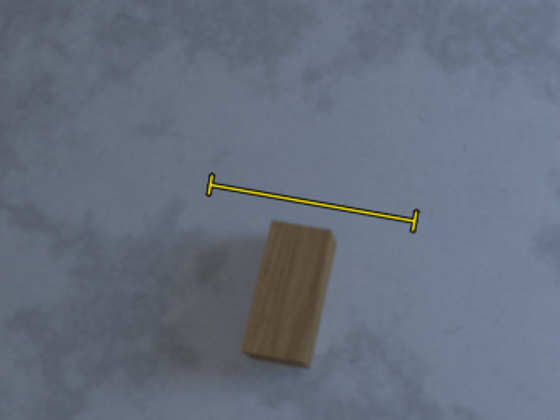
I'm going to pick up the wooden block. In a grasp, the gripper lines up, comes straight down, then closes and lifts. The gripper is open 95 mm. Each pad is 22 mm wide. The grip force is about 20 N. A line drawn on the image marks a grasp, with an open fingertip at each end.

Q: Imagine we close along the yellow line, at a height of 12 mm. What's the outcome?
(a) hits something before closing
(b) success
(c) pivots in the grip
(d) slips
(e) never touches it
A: e
